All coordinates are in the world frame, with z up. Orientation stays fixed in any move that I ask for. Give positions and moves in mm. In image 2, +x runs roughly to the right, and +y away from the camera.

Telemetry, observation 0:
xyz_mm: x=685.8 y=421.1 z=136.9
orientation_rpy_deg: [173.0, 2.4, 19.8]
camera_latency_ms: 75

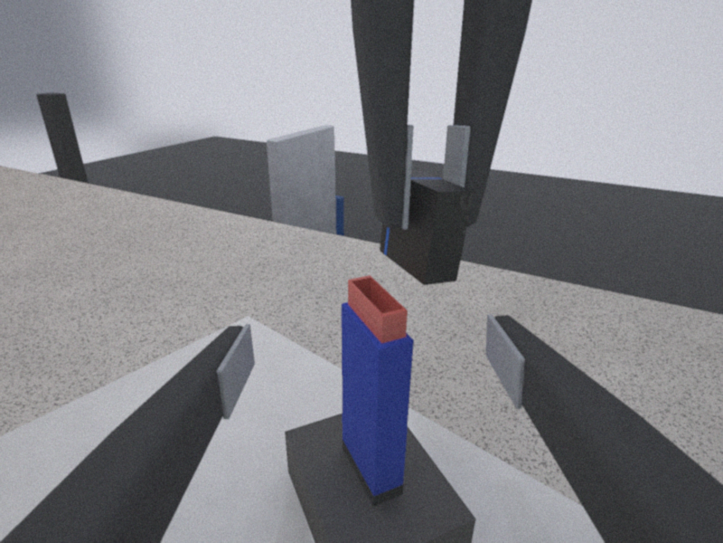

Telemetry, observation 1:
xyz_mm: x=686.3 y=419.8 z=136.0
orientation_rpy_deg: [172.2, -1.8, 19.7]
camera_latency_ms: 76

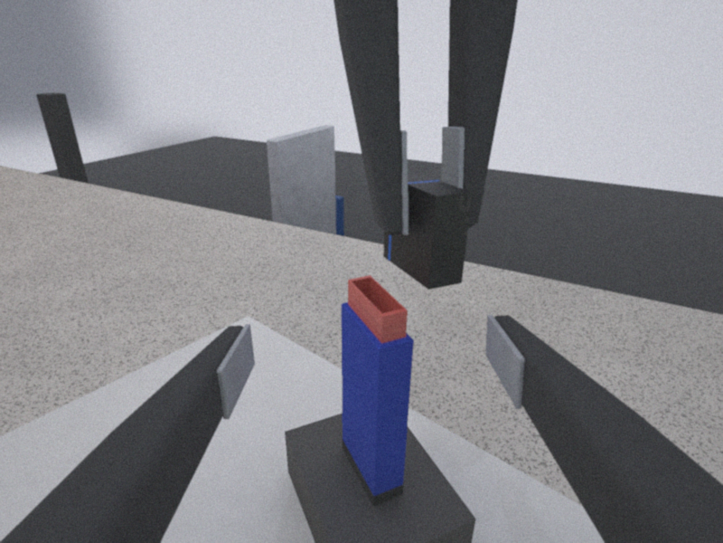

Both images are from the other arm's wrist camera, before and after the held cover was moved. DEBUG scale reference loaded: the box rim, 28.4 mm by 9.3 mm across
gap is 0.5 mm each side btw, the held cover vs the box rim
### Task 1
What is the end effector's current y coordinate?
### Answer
419.8 mm

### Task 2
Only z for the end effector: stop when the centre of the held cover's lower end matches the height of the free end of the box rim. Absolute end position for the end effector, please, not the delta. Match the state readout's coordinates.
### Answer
x=686.3 y=419.8 z=133.0

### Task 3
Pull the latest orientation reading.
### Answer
[172.2, -1.8, 19.7]
